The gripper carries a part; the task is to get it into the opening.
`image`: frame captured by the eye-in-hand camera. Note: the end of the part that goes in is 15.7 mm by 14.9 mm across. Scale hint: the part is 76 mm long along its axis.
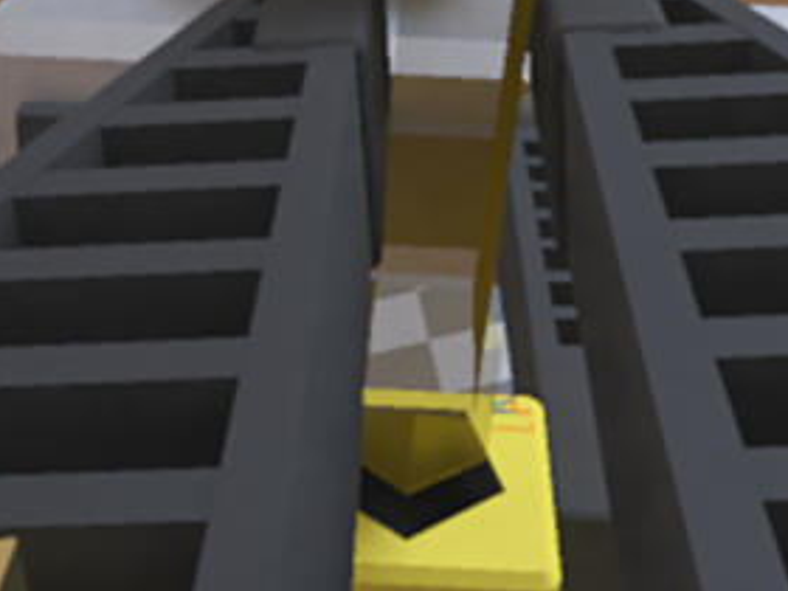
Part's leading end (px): [409, 436]
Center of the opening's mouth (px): [407, 463]
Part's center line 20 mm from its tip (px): [427, 280]
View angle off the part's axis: 46 degrees
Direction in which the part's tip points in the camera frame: [-0.08, 0.88, 0.47]
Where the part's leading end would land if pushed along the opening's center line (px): [408, 452]
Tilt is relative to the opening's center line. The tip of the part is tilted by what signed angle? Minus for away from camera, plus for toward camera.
-2°
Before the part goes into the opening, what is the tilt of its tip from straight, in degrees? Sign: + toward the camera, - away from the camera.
-2°
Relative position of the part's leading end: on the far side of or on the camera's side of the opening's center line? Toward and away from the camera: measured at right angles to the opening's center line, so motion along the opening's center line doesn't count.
Far side
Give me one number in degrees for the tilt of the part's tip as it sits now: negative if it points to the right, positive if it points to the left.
+2°
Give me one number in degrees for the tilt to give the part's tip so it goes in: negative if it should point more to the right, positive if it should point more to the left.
-2°
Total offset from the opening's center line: 1.5 mm
